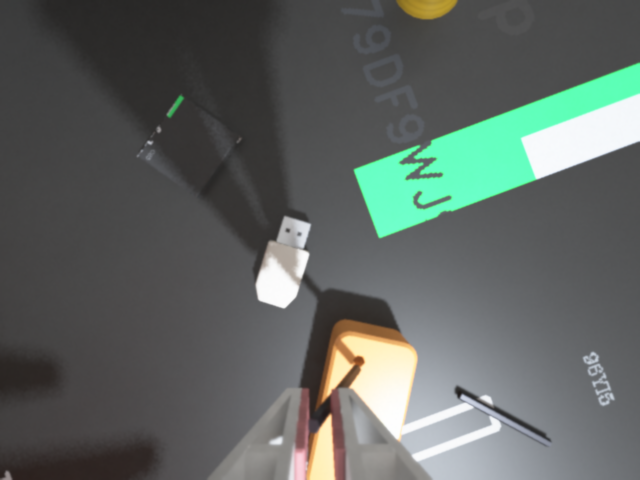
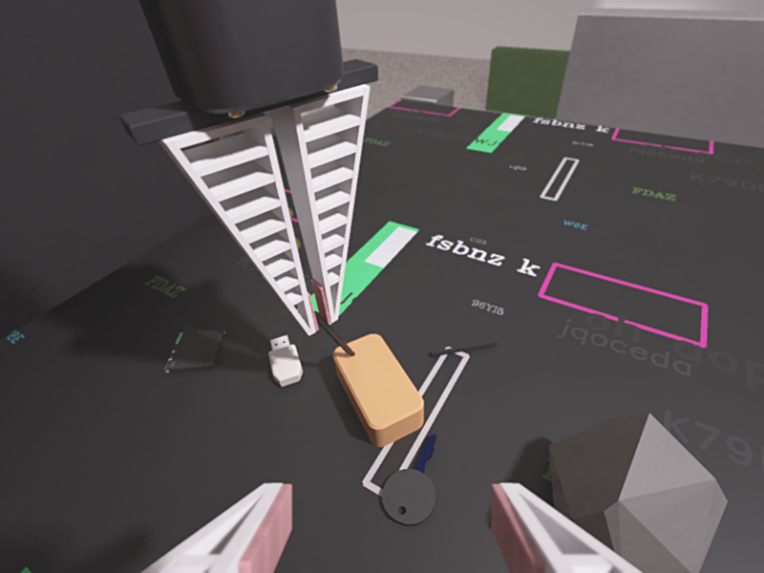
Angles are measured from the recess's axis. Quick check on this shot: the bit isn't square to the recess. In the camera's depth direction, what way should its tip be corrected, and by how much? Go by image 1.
Toward the camera, 10°
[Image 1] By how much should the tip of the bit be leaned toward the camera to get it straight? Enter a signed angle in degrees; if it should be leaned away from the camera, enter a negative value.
10°
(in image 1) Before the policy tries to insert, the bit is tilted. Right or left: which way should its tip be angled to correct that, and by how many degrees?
Left, 18 degrees
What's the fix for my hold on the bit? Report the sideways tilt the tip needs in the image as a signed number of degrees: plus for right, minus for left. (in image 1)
-18°
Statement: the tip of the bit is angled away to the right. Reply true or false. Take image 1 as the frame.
true
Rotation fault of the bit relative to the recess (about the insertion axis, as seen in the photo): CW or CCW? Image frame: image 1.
CCW
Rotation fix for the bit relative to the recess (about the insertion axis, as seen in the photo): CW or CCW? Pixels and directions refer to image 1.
CW
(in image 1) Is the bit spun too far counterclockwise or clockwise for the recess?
Counterclockwise
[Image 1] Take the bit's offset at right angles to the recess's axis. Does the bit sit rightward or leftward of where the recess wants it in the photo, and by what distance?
Leftward, 1.8 mm
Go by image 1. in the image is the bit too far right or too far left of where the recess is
too far left
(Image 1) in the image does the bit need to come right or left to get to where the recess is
right
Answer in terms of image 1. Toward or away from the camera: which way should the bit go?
Toward the camera
